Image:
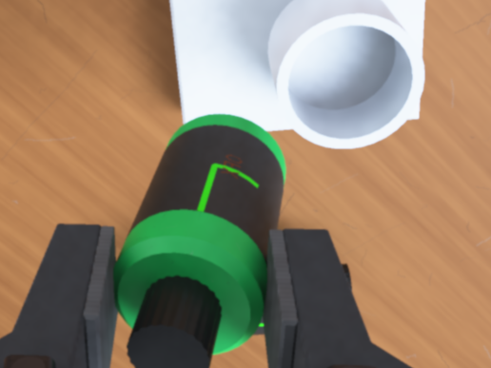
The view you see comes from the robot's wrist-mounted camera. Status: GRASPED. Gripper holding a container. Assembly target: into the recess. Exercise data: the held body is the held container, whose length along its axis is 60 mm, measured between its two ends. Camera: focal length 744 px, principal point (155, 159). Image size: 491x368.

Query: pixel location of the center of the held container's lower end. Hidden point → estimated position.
(225, 163)

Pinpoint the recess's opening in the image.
(349, 84)

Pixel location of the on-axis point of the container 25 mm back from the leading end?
(206, 228)

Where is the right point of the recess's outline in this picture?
(412, 68)

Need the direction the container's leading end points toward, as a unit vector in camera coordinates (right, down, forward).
[0.23, -0.51, 0.83]

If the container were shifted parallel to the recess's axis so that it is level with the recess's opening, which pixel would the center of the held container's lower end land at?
(223, 132)

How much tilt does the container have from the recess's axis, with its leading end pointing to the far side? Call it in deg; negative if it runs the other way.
0

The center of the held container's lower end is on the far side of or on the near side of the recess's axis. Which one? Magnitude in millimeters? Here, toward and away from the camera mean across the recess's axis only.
4.3 mm to the far side

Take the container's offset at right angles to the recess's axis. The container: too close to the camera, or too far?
Too far

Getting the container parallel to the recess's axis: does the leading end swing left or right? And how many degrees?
11° left

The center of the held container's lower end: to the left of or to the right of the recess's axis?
Left
